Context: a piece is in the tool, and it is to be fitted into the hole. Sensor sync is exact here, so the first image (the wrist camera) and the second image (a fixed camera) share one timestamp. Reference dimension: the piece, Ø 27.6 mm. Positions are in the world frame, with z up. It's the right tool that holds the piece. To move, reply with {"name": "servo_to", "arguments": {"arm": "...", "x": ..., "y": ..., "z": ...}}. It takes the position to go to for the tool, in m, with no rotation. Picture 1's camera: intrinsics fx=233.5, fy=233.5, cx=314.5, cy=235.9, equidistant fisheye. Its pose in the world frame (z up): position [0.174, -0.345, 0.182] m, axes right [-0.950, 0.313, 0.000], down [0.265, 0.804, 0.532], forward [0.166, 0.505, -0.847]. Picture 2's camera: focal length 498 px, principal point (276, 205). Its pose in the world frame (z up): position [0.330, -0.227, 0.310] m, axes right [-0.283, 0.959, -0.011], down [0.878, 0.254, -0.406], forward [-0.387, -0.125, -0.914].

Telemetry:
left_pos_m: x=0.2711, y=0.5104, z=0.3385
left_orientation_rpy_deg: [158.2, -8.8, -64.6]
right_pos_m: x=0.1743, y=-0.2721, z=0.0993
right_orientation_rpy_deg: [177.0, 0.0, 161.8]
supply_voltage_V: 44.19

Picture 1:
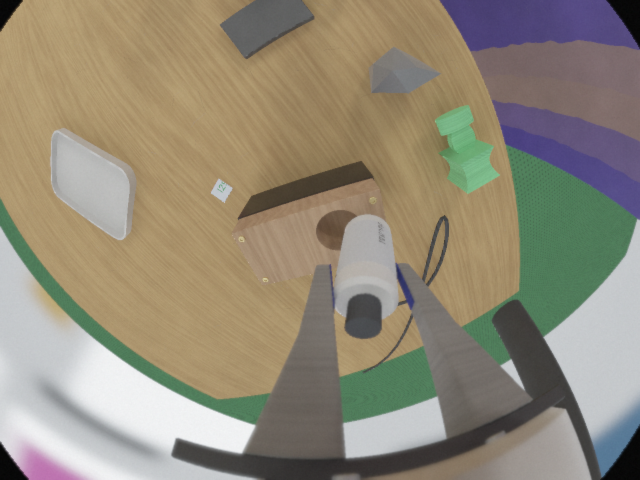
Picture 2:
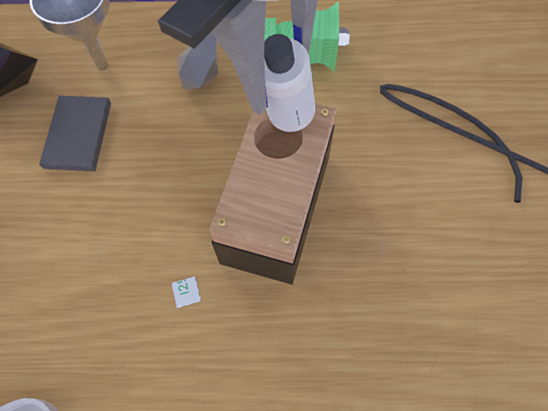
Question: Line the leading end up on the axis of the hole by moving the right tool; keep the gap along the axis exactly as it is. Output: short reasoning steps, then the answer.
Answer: Now at x=0.1743, y=-0.2721, z=0.0993
Move by x=0.0158, y=-0.0036, z=0.0000
x: 0.1743 + 0.0158 = 0.1901
y: -0.2721 - 0.0036 = -0.2757
z: 0.0993 + 0.0000 = 0.0993
So: {"name": "servo_to", "arguments": {"arm": "right", "x": 0.1901, "y": -0.2757, "z": 0.0993}}
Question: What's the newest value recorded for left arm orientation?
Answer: [158.2, -8.8, -64.6]
